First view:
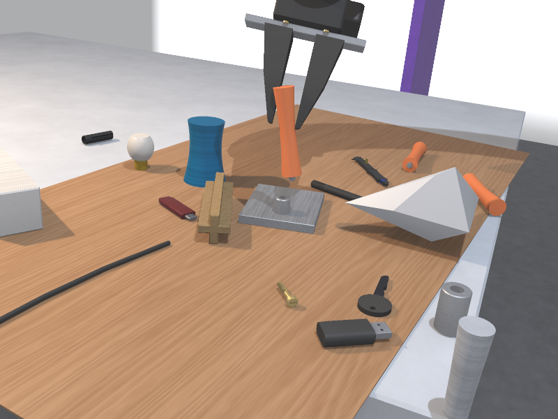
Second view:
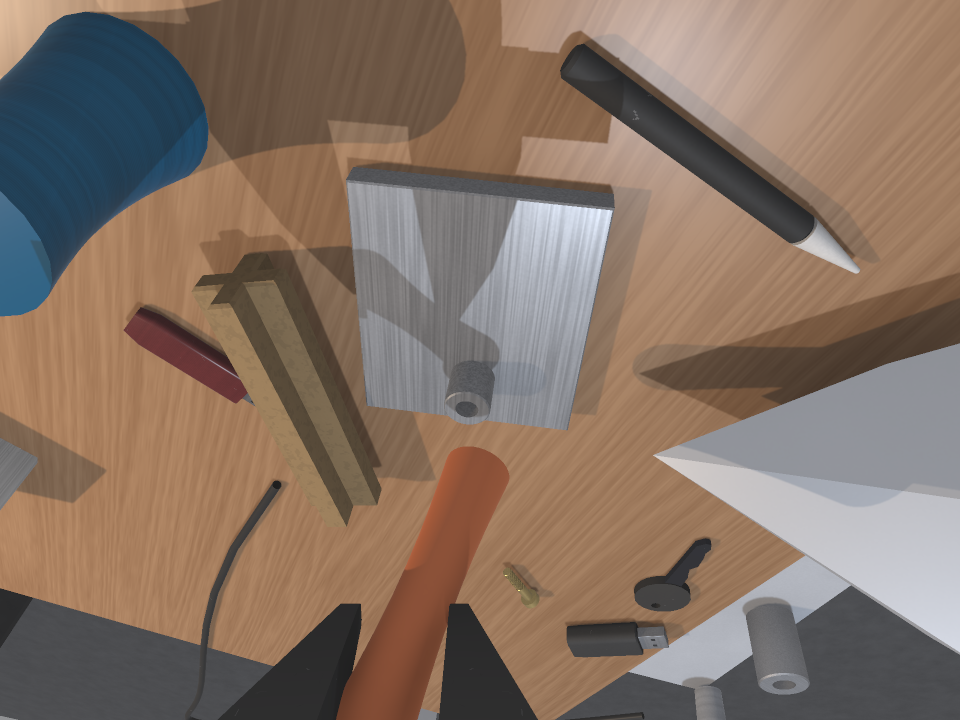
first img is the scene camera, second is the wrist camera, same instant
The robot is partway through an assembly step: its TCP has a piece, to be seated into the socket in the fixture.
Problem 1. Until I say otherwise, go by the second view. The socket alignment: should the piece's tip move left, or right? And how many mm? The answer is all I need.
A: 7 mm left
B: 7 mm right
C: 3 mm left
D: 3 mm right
A
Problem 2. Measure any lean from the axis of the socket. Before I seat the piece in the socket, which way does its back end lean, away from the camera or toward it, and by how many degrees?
Toward the camera, by 2 degrees.
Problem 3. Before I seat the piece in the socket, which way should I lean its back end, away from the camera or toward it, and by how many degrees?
Away from the camera, by 2 degrees.
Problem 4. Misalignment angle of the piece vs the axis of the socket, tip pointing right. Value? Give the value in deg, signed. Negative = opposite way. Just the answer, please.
11
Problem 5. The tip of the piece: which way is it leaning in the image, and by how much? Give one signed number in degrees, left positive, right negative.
-11°
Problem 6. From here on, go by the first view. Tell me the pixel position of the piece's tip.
(292, 180)
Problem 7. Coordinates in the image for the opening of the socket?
(282, 197)
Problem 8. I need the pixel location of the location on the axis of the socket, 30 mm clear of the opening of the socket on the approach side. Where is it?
(285, 164)
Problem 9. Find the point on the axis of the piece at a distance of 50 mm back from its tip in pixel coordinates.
(286, 122)
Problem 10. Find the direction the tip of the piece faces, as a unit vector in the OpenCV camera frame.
[0.09, 0.94, 0.32]
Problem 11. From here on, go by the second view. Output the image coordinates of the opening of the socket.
(466, 409)
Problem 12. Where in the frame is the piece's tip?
(483, 456)
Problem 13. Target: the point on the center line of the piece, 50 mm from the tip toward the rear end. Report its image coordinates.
(414, 622)
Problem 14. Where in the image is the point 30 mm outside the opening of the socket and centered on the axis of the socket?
(451, 494)
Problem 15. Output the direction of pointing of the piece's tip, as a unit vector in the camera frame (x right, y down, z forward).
[0.30, -0.60, 0.74]
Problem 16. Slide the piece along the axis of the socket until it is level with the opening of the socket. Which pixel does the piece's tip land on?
(489, 411)
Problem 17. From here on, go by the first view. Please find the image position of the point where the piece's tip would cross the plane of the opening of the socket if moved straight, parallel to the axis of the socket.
(290, 198)
